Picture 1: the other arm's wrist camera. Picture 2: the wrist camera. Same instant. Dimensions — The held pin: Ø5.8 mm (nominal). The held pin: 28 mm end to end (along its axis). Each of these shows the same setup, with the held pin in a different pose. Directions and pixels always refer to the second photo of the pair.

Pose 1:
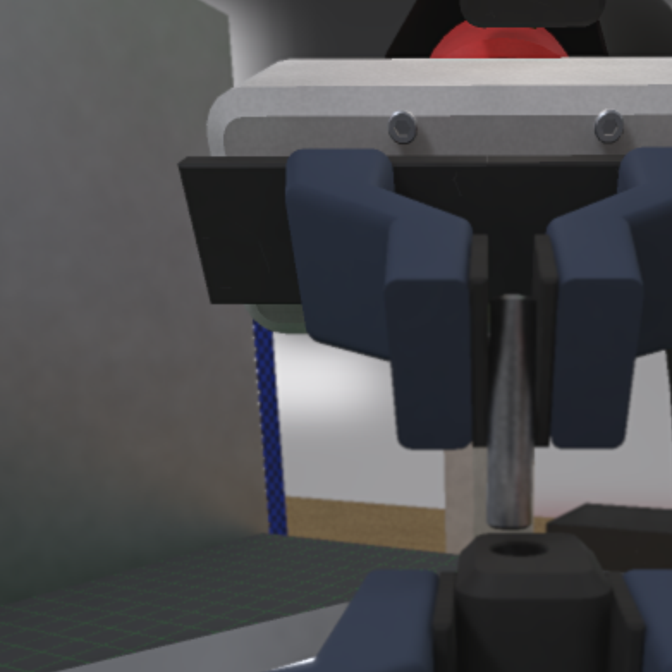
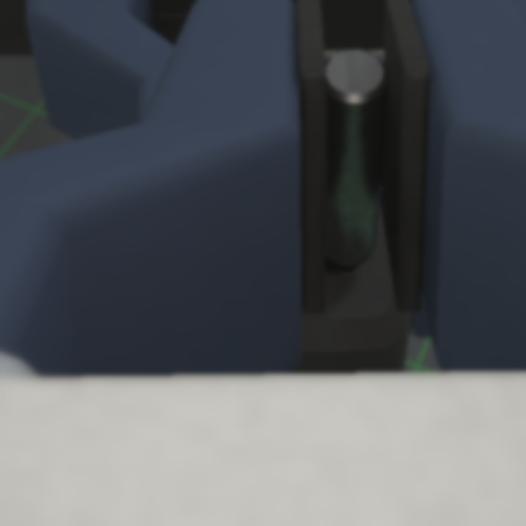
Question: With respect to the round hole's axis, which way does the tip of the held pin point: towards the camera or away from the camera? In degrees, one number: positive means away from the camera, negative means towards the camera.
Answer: +2.3

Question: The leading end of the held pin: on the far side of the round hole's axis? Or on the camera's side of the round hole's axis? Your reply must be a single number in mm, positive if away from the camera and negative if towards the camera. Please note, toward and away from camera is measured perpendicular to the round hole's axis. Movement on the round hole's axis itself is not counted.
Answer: -2

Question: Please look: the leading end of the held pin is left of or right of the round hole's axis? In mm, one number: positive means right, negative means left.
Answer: +1

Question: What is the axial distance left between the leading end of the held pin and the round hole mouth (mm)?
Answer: 2 mm

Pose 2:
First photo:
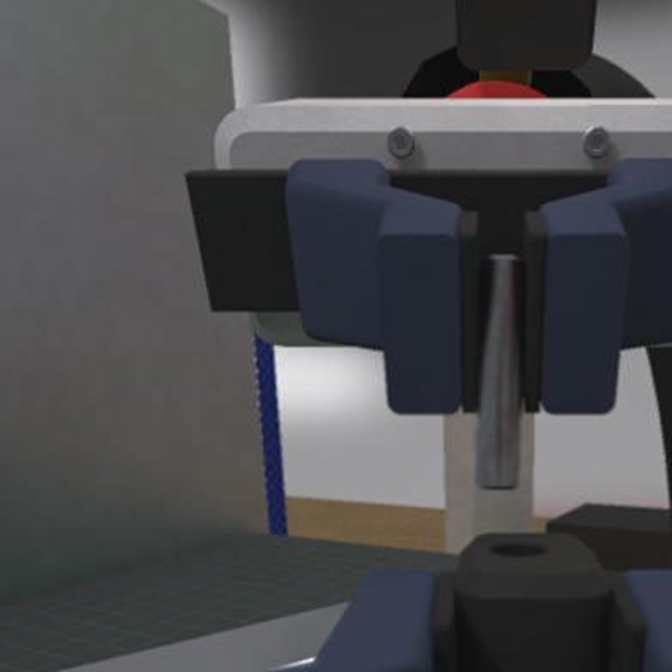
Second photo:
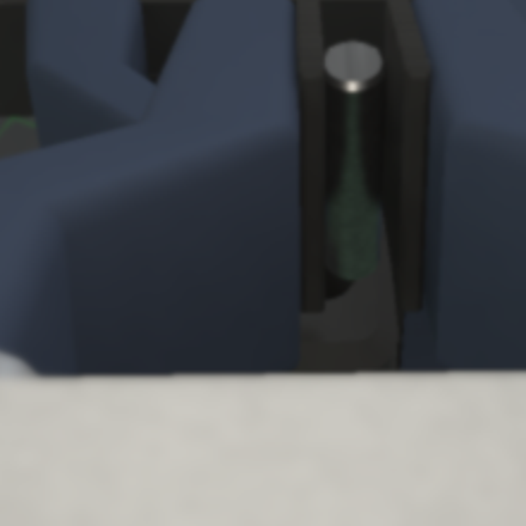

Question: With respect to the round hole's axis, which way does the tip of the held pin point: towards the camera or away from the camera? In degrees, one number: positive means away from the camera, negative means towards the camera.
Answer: +3.0

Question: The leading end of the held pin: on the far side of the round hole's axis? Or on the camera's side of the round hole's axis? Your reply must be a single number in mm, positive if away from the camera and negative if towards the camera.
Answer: -4

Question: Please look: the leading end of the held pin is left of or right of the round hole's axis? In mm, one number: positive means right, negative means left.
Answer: +3

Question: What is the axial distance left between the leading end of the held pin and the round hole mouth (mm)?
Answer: 7 mm

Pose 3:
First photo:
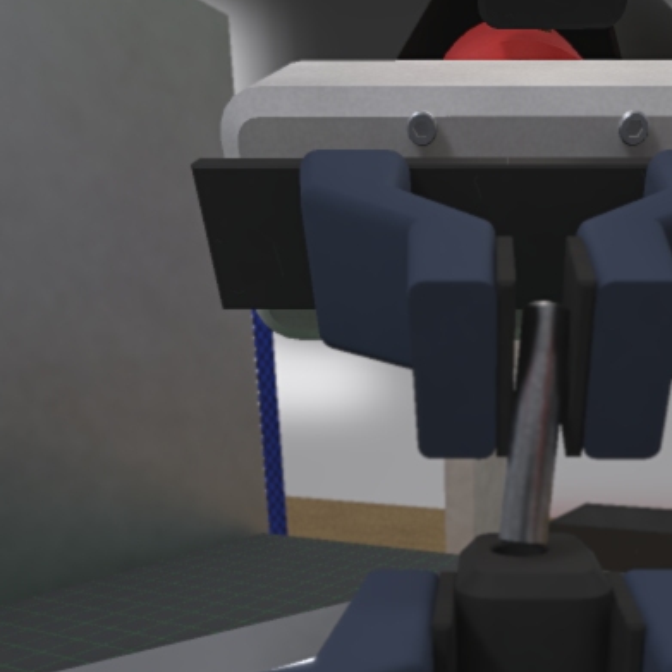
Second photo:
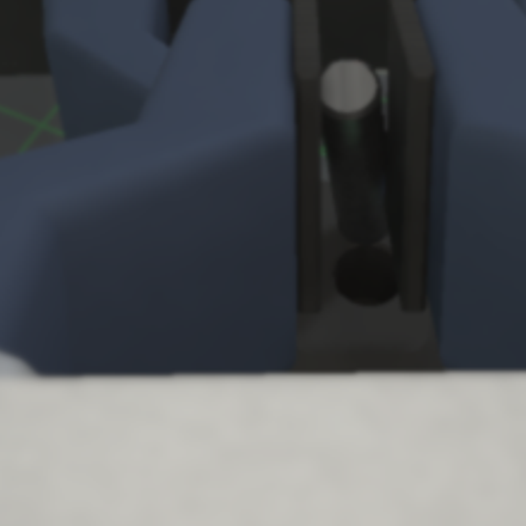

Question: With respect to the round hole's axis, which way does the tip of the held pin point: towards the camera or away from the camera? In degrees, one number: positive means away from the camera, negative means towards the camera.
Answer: +11.3

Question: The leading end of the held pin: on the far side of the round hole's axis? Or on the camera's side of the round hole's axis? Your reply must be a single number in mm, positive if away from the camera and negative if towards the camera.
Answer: +5

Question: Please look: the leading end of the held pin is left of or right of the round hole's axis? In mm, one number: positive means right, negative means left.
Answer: -1

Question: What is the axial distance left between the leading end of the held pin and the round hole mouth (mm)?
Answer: 2 mm

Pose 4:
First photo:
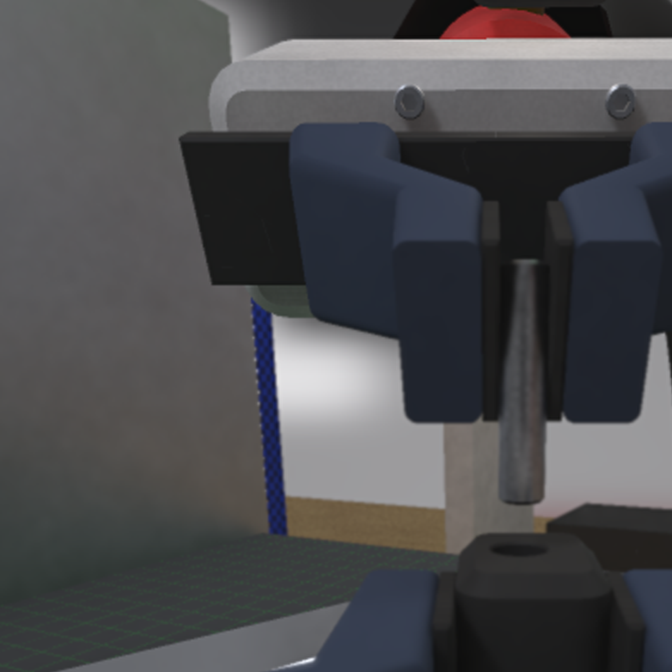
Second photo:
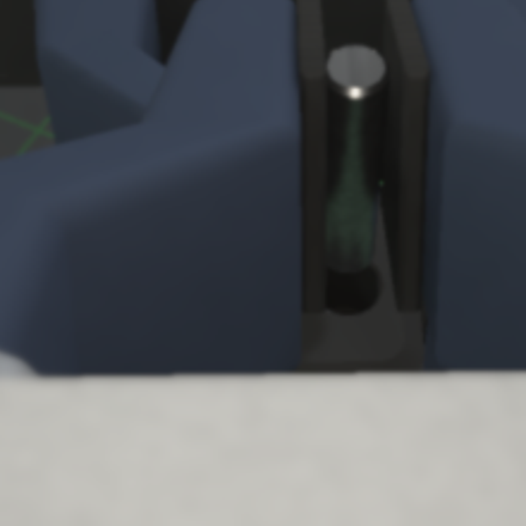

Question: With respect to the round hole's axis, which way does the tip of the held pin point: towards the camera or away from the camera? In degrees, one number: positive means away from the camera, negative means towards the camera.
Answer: 0.0

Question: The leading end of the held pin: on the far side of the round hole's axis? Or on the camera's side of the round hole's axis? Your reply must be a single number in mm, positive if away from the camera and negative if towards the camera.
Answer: 0

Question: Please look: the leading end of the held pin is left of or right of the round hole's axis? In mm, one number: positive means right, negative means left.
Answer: 0

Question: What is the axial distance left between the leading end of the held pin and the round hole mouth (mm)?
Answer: 6 mm
